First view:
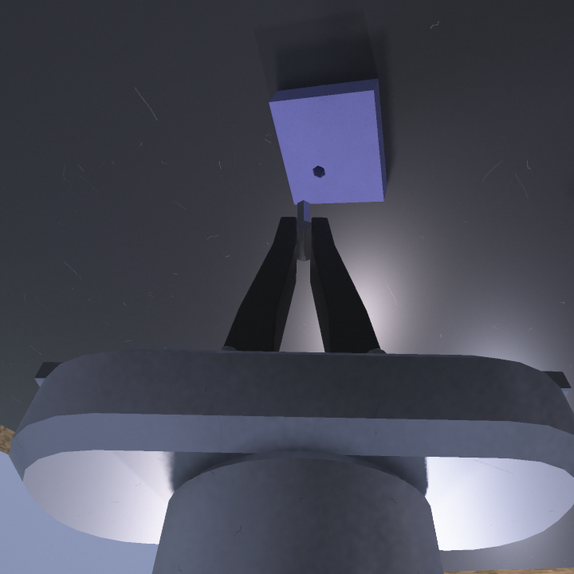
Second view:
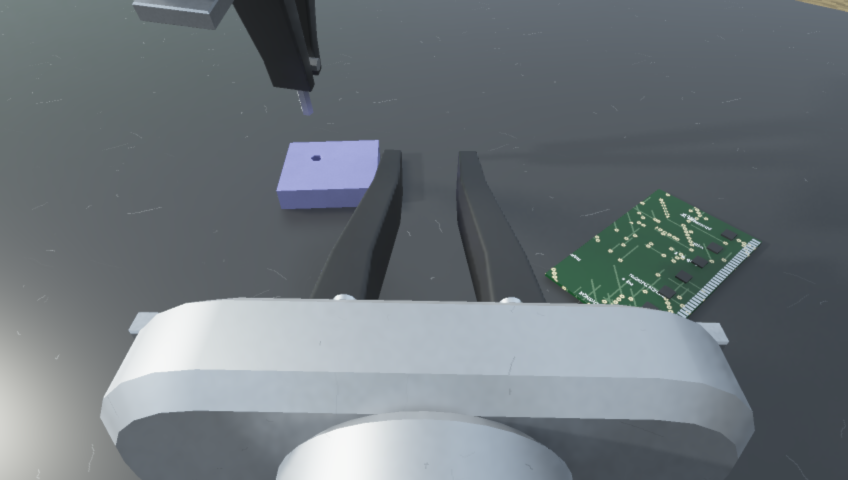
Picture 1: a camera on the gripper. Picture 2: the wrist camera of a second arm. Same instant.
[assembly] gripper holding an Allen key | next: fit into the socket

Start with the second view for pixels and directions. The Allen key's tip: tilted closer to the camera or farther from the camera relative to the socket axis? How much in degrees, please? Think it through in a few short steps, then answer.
If it were straight, the Allen key would be seen about 62° from end-on
It's seen about 46° from end-on
Its back end leans 62 - 46 = 16° closer to the camera, so its tip points farther from the camera
So: farther, 16 degrees
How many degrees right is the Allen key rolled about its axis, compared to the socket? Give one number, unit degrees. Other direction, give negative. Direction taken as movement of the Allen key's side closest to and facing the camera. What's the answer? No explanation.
-12
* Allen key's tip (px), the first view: (303, 205)
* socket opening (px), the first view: (318, 171)
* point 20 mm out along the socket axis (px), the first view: (308, 195)
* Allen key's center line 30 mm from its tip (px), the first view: (303, 247)
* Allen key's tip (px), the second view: (308, 112)
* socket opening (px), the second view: (316, 157)
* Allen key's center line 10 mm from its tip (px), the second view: (304, 97)
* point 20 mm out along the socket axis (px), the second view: (310, 126)
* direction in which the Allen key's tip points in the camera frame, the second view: [-0.01, 0.51, 0.86]
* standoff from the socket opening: 28.4 mm
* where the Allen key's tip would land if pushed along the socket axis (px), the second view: (316, 157)
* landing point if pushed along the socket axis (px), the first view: (318, 171)
